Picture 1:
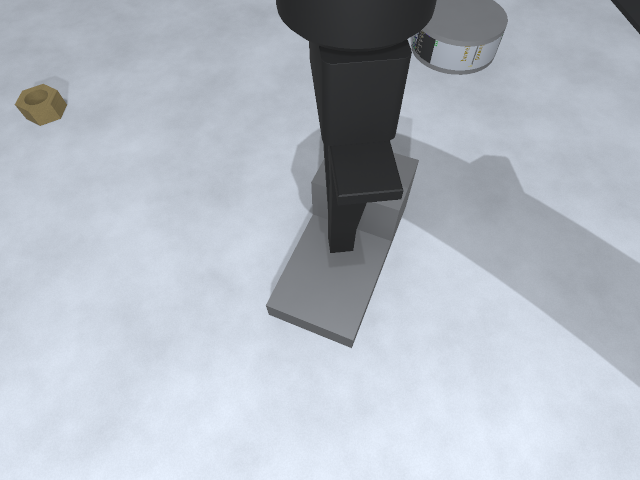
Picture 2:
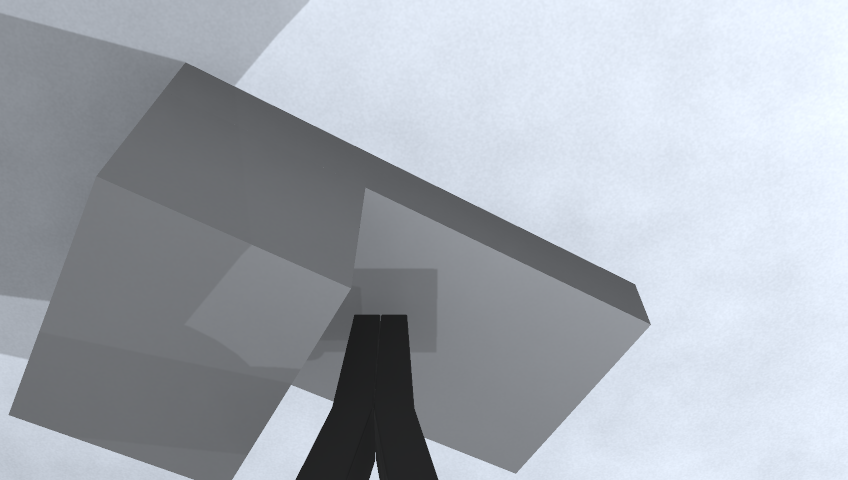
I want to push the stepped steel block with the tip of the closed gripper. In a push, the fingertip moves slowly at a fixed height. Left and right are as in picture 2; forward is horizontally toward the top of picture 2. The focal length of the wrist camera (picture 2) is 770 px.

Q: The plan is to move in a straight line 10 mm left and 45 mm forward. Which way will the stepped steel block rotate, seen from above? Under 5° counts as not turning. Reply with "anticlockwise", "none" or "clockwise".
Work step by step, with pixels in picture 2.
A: The push goes from (381, 341) to (324, 166).
In picture 2, it goes mostly up.
The center of mass is at (299, 293). Projected to the push's height, it's at (297, 303).
The push's line passes right of the center of mass.
Pushing up, right of the center of mass, turns it counterclockwise.
Answer: anticlockwise
